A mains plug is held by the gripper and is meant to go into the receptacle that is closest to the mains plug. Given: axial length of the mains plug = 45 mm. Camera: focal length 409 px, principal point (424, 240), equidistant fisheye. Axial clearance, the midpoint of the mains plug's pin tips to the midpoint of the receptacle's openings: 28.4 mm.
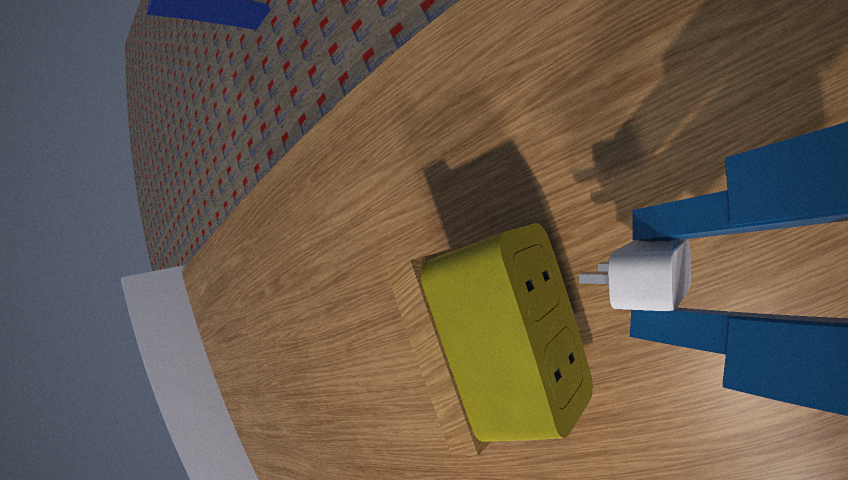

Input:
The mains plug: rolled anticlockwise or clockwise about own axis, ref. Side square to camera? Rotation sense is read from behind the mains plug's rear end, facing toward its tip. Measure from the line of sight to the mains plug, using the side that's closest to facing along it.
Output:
Anticlockwise
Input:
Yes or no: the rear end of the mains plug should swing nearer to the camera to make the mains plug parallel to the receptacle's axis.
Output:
No
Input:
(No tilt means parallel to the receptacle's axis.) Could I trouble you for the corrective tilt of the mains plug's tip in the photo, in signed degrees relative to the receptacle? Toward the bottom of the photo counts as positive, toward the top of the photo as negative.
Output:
+15°
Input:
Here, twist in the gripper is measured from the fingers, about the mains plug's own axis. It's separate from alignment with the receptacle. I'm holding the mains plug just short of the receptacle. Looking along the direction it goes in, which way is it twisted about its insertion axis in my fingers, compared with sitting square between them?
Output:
Counterclockwise
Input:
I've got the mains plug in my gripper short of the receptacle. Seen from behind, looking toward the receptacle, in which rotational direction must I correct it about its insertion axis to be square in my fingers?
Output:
Clockwise
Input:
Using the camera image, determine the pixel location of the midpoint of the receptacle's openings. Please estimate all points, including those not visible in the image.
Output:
(538, 280)
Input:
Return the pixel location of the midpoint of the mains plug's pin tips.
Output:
(590, 271)
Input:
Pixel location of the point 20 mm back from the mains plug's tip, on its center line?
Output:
(629, 272)
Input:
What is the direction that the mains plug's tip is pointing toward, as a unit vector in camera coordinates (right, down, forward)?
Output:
[-0.68, 0.03, 0.73]
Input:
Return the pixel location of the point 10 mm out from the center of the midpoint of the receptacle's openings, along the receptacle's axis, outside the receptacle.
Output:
(555, 275)
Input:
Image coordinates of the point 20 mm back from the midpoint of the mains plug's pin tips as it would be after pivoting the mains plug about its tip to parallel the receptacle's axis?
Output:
(629, 259)
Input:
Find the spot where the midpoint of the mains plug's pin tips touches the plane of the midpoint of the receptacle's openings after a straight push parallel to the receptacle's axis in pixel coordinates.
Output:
(538, 287)
